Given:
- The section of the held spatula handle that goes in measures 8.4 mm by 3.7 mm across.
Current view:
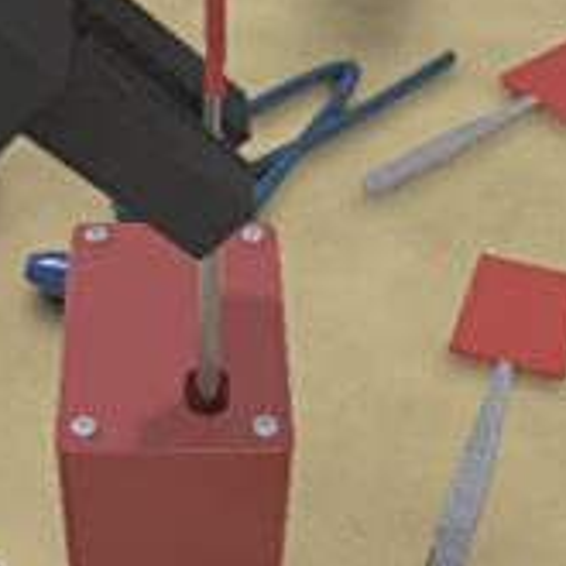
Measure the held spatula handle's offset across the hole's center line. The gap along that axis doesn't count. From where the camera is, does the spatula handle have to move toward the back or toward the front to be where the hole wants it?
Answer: back
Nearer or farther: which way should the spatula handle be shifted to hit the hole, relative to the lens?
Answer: Farther
